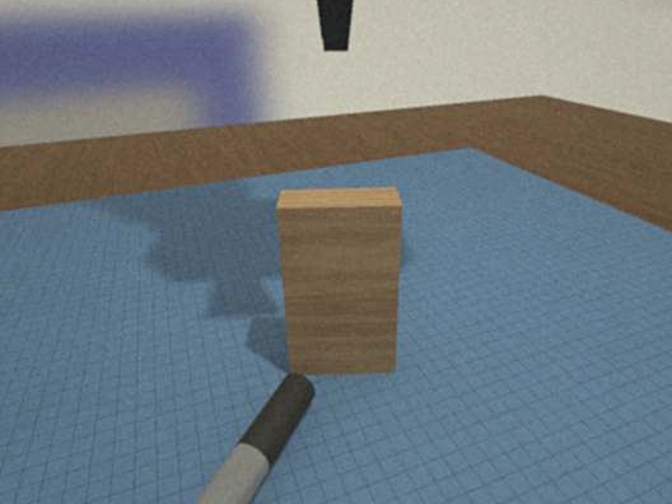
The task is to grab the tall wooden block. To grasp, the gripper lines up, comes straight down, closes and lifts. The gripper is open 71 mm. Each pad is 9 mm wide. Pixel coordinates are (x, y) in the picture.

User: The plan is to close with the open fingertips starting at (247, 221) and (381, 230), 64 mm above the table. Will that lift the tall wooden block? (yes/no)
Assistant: no
